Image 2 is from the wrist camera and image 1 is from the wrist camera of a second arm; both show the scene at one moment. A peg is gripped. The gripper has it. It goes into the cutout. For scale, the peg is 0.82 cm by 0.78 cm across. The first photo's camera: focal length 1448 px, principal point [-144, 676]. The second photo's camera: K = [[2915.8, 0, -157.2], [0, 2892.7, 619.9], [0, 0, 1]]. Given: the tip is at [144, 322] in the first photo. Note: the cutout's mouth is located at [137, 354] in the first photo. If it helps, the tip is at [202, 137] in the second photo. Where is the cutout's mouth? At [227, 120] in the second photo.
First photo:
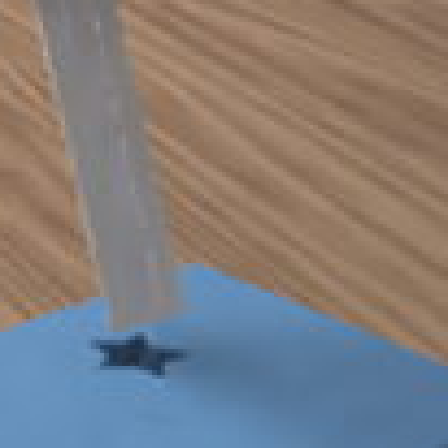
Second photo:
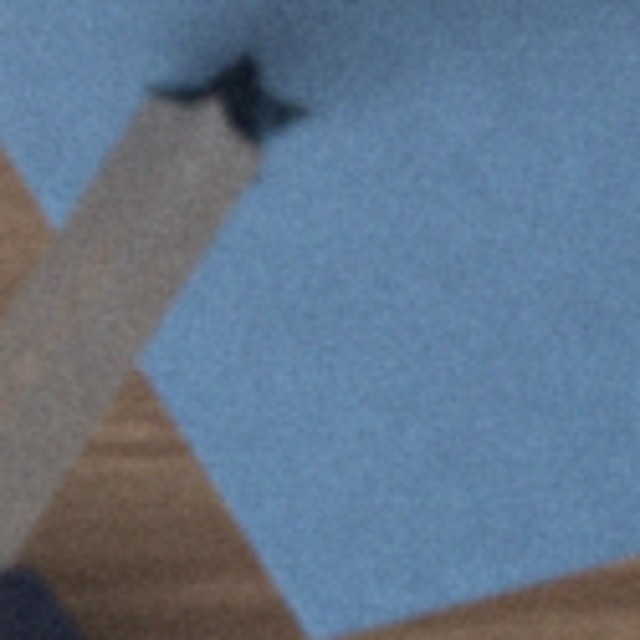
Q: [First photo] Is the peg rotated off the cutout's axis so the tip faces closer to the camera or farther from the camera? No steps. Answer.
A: closer
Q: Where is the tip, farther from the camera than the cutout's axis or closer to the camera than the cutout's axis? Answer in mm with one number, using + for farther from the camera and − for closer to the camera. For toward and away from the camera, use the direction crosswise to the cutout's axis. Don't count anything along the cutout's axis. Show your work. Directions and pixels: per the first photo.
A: The first photo: tip at [144, 322], cutout at [137, 354]
The second photo: tip at [202, 137], cutout at [227, 120]
Let g be the gap along the axis, d the offset away from the first photo's camera, and s the offset to the right in the first photo
s ≈ 0.2 mm
In the first photo it looks 3.3 mm out along the axis: 0.91 g + 0.42 d = 3.3
In the second photo it looks -1.5 mm across the axis (right is positive): -0.88 d + 0.47 s = -1.5
Solving: g = 2.8 mm, d = 1.8 mm
So: 1.8
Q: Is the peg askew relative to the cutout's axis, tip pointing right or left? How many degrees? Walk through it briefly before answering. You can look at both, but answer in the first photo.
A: Tip at [144, 322]
30 mm back along its center line: [77, 31]
If it were straight, that would be at [187, 23]
The difference has a component of 112.1 px left
At about 10.41 px/mm, that's 112.1 / 10.41 = 10.8 mm
Its rear end leans asin(10.8 / 30) = 21° that way, so its tip points right
So: 21 deg right
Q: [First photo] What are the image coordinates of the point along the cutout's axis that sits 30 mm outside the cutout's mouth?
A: [180, 59]
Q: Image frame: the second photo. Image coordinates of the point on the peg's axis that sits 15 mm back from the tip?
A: [88, 315]
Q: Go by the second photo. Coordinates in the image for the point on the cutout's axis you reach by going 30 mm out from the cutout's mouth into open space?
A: [231, 463]
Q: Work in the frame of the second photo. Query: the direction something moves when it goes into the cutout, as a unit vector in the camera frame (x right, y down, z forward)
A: [0.08, -0.75, 0.65]
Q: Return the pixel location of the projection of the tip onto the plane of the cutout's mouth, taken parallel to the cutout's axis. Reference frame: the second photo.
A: [202, 108]
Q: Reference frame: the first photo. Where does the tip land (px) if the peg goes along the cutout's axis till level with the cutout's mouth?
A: [140, 347]
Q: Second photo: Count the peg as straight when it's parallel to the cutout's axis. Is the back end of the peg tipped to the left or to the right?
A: left
